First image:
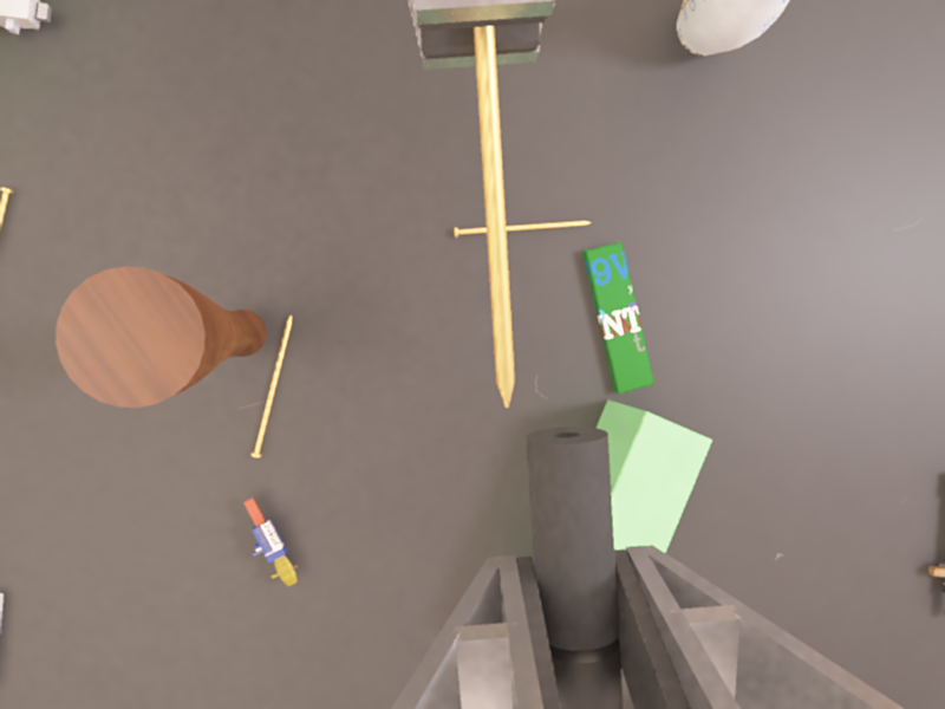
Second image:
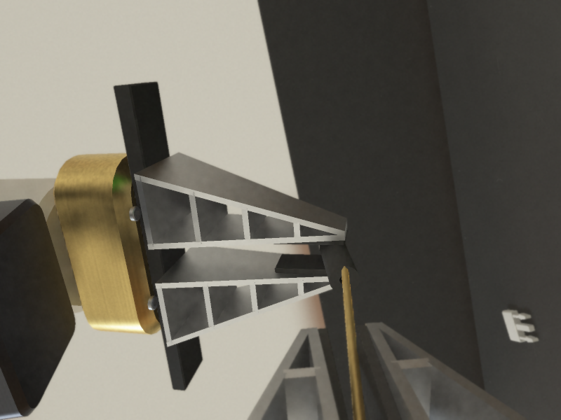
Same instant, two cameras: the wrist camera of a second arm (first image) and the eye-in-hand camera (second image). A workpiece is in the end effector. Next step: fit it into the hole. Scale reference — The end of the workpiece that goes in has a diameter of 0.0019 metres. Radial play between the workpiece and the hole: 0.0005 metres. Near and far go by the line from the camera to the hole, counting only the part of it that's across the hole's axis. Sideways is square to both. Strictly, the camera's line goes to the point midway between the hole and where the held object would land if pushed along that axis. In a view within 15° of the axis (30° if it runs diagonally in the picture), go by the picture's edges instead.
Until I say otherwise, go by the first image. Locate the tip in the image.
[507, 407]
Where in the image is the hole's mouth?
[566, 435]
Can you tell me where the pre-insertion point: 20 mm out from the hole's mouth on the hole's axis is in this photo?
[554, 248]
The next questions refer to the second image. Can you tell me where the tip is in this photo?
[344, 266]
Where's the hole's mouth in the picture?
[344, 279]
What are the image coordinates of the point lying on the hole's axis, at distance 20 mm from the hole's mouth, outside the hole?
[358, 319]
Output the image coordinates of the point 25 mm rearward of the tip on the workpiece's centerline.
[349, 318]
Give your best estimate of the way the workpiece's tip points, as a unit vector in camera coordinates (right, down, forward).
[0.10, -0.33, 0.94]
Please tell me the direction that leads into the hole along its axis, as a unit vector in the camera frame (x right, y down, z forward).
[-0.03, -0.33, 0.94]
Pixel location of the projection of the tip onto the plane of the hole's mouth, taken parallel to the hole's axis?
[342, 260]
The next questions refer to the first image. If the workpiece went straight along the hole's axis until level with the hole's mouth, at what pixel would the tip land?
[509, 440]
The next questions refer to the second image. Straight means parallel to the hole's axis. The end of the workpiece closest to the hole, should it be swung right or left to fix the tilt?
It should be swung left.
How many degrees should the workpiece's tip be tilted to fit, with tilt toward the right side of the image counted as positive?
-7°
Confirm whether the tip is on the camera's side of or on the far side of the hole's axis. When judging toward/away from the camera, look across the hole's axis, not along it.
Camera's side
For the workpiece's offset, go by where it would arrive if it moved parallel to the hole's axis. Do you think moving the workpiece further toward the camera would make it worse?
Yes
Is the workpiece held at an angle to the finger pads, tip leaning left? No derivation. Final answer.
No
